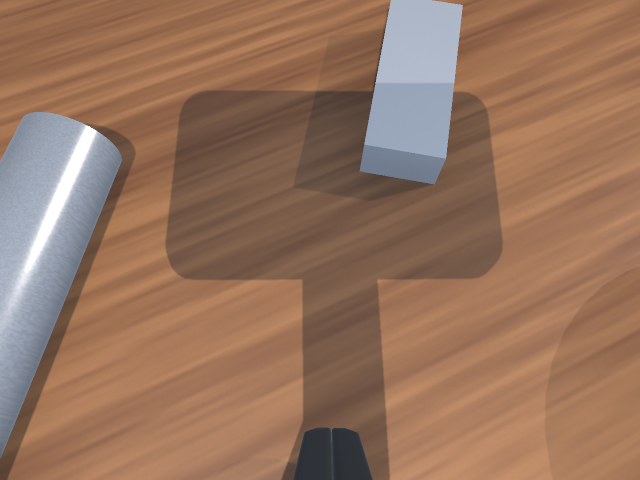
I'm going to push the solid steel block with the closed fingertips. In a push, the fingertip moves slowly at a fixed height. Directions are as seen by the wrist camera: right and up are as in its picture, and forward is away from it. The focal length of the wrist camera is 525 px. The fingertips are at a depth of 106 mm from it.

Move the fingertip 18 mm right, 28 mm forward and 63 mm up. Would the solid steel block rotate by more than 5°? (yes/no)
no
